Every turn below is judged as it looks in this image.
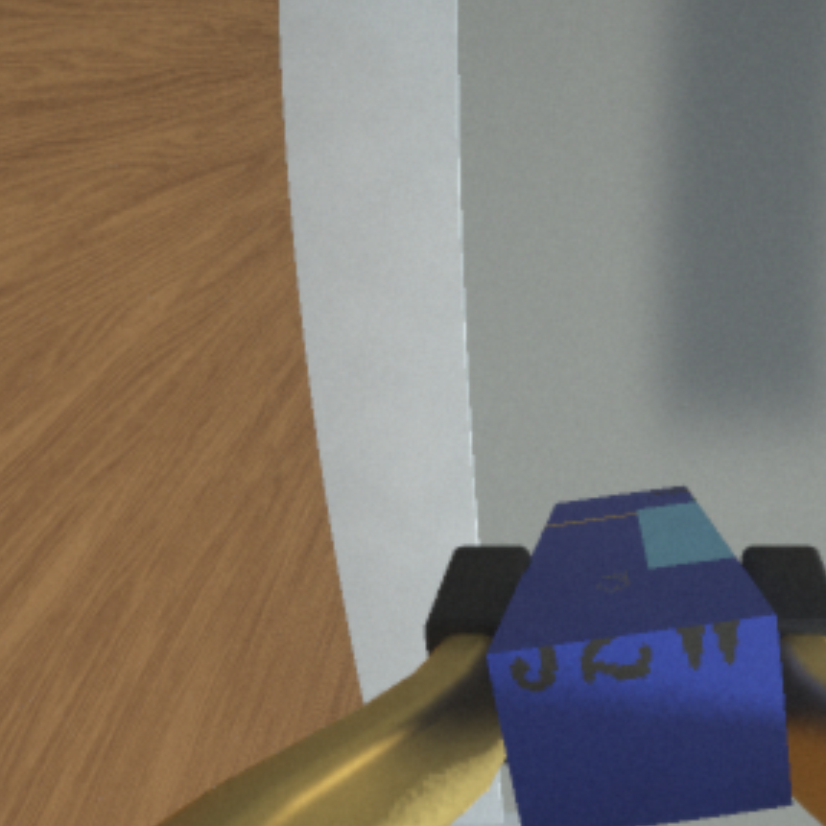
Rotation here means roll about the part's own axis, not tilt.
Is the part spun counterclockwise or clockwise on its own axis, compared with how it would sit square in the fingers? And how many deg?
8° counterclockwise
